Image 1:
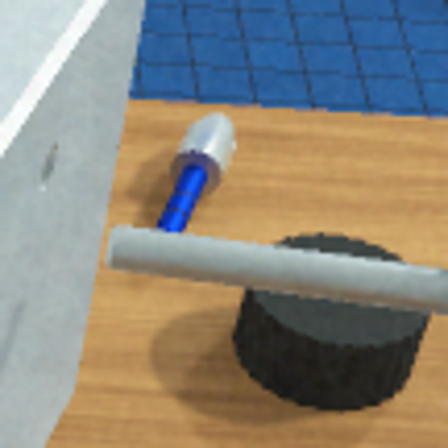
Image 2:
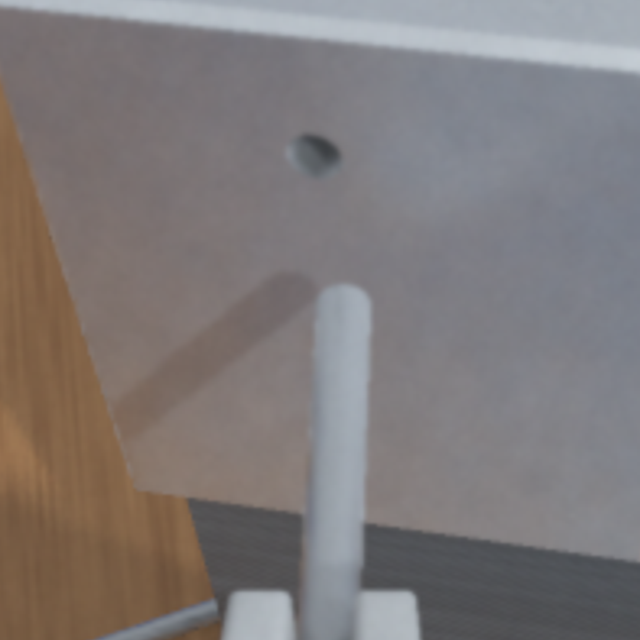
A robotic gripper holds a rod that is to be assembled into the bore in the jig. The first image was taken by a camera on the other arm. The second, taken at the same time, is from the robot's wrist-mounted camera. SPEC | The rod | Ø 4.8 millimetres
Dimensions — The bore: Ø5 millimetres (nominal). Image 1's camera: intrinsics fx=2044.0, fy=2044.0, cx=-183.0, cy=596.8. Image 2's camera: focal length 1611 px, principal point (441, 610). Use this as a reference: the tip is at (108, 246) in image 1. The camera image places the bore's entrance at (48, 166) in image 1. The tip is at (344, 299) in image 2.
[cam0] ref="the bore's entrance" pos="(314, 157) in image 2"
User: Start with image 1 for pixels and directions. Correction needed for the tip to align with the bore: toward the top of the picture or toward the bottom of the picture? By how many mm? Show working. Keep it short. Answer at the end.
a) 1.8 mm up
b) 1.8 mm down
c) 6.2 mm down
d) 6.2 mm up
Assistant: Tip at (108, 246), bore at (48, 166)
Gap along the axis ≈ 7.0 mm
Pushed straight in, it lands at (46, 228)
Its miss has a component of 59.7 px toward the bottom of the picture
Scale that way ≈ 9.66 px/mm
Offset = 59.7 / 9.66 = 6.2 mm
Final answer: d

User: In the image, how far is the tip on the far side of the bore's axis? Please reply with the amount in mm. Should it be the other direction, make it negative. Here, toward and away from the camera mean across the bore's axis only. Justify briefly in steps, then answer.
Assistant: Image 1: tip at (108, 246), bore at (48, 166)
Image 2: tip at (344, 299), bore at (314, 157)
Let g be the gap along the axis, d the offset away from image 1's camera, and s the offset downward in image 1
s ≈ 6.2 mm
In image 1 it looks 8.5 mm out along the axis: 0.98 g + 0.2 d = 8.5
In image 2 it looks 6.5 mm across the axis (right is positive): 0.96 d - 0.28 s = 6.5
Solving: g = 6.9 mm, d = 8.6 mm
Final answer: 8.6

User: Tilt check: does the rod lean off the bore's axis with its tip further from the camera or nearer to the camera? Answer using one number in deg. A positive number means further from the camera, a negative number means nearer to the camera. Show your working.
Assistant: If it were straight, the rod would be seen about 80° from end-on
It's seen about 88° from end-on
Its back end leans 88 - 80 = 8° further from the camera, so its tip points nearer to the camera
Final answer: -8
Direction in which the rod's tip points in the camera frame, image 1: [-0.98, -0.16, 0.14]
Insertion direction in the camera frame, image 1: [-0.91, -0.32, 0.24]
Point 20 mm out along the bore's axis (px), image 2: (256, 327)
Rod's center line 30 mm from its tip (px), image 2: (331, 570)
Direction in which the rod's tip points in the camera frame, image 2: [0.00, -0.83, 0.56]
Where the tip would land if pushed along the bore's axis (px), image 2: (361, 244)

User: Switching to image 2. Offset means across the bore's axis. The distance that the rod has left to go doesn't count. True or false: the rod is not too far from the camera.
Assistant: False

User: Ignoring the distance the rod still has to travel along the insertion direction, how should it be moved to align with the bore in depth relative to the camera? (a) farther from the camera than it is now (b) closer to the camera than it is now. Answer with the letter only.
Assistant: b

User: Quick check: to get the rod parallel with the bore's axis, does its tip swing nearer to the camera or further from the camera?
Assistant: Nearer

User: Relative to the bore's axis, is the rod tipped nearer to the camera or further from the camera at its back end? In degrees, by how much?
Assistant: Nearer, 6 deg
